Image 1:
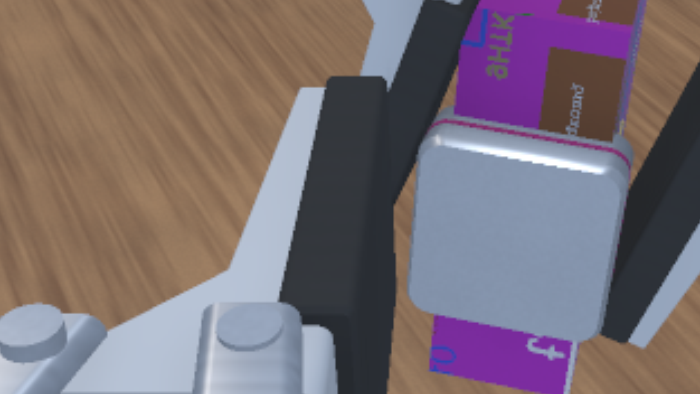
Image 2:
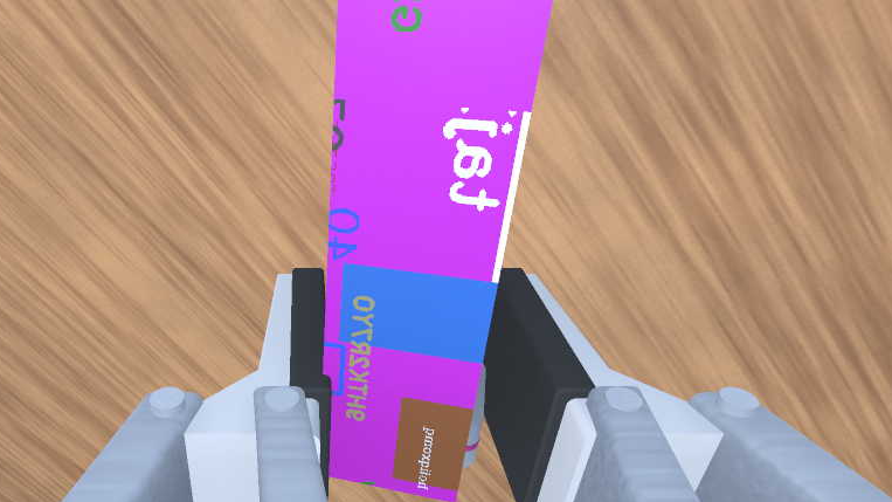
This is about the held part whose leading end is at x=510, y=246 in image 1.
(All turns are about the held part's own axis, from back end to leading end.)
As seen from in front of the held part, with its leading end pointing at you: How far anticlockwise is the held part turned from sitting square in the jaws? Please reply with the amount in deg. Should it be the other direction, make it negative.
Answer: +15.8
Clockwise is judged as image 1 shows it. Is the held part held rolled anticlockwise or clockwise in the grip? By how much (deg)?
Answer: anticlockwise, 15.8 degrees
